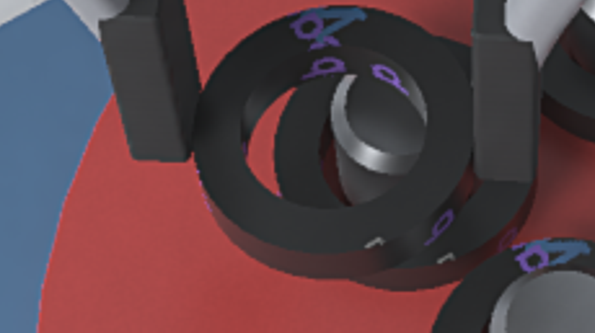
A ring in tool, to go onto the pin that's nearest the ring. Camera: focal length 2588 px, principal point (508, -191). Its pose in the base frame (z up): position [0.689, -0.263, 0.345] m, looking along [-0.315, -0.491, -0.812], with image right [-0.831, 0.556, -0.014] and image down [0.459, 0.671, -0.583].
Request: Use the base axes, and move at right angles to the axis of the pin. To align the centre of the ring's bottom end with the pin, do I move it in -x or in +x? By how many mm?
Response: -x, 12.4 mm

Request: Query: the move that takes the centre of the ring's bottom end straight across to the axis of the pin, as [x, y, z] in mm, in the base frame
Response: [-12.4, -4.0, 0.0]

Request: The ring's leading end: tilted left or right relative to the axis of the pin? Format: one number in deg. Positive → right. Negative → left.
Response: 1

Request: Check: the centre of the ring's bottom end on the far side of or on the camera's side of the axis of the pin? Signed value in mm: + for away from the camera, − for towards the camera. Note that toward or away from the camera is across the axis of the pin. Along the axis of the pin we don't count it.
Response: -9.0

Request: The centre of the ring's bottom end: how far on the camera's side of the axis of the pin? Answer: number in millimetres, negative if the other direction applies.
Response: 9.0

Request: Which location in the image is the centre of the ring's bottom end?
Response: (339, 154)

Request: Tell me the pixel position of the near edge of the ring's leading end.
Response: (352, 279)

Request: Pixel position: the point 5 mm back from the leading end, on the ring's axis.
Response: (335, 135)

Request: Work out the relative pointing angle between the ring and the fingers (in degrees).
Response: 3°

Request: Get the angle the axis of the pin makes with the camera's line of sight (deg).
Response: 29°

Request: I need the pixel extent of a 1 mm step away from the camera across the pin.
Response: 6.3

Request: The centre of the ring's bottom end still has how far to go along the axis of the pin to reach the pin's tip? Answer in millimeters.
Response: 4.5 mm

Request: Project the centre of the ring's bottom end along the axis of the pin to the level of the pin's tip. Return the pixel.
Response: (341, 169)
